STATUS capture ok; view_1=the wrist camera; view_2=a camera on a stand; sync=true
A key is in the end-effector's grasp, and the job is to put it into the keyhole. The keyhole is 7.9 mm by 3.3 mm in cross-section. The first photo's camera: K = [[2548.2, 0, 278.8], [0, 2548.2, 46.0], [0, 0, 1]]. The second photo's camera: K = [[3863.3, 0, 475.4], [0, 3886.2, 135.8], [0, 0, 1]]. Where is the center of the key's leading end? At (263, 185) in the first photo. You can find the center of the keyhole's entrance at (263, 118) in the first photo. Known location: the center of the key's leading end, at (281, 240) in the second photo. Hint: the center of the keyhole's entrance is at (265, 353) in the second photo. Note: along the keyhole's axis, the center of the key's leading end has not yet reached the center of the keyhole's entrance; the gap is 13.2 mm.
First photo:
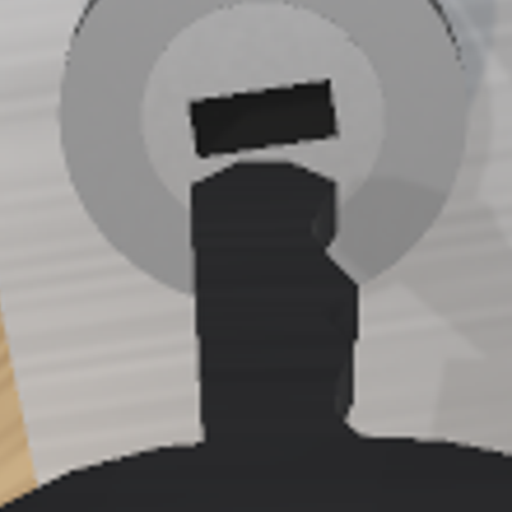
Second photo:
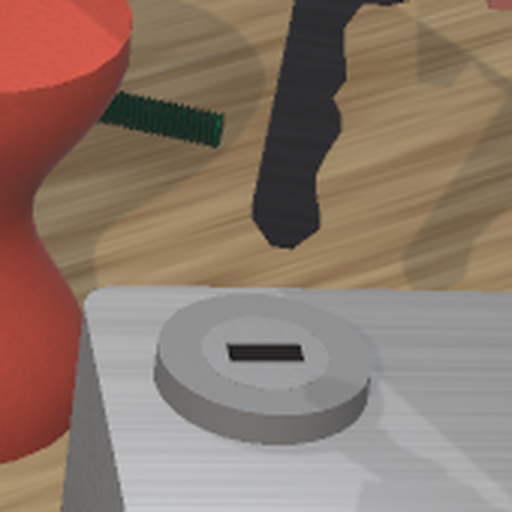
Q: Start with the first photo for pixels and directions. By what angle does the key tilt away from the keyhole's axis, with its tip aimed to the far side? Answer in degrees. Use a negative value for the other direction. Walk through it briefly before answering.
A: Tip at (263, 185)
30 mm back along its center line: (300, 482)
If it were straight, that would be at (258, 445)
The difference has a component of 37.0 px to the far side
At about 23.91 px/mm, that's 37.0 / 23.91 = 1.5 mm
Its tail end leans asin(1.5 / 30) = 3° that way, so its tip points to the near side
Answer: -3

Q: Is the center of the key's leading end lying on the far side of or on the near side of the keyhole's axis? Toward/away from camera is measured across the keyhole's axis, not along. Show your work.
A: The first photo: tip at (263, 185), keyhole at (263, 118)
The second photo: tip at (281, 240), keyhole at (265, 353)
Let g be the gap along the axis, d the offset away from the first photo's camera, and s the offset to the right in the first photo
s ≈ 0.1 mm
In the first photo it looks 3.3 mm out along the axis: 0.3 g + 0.95 d = 3.3
In the second photo it looks 11.5 mm out along the axis: 0.84 g - 0.55 d + 0.03 s = 11.5
Solving: g = 13.2 mm, d = -0.7 mm
Answer: near side

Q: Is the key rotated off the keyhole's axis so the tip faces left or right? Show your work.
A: Tip at (263, 185)
30 mm back along its center line: (300, 482)
If it were straight, that would be at (258, 445)
The difference has a component of 42.8 px right
At about 26.13 px/mm, that's 42.8 / 26.13 = 1.6 mm
Its tail end leans asin(1.6 / 30) = 3° that way, so its tip points left
Answer: left

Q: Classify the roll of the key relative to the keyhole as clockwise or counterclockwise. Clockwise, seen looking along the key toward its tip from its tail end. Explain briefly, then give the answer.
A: Across its tip, its midline runs from (241, 186) to (285, 185)
Matched to the keyhole, that would run from (241, 189) to (285, 182)
So it's rolled about 9° clockwise
Answer: clockwise
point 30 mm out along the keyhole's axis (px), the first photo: (259, 330)
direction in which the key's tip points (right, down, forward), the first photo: [-0.05, -0.33, 0.94]
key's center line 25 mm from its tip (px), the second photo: (326, 33)
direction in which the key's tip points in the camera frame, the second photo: [-0.20, 0.82, 0.53]
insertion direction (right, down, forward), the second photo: [-0.15, 0.86, 0.49]
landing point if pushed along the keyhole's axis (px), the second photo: (266, 349)
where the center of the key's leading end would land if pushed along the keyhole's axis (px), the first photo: (264, 105)

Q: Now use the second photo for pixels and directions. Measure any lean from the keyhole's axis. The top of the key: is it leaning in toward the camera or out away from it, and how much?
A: In toward the camera, 3 degrees

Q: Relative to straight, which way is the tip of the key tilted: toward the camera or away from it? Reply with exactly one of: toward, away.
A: away
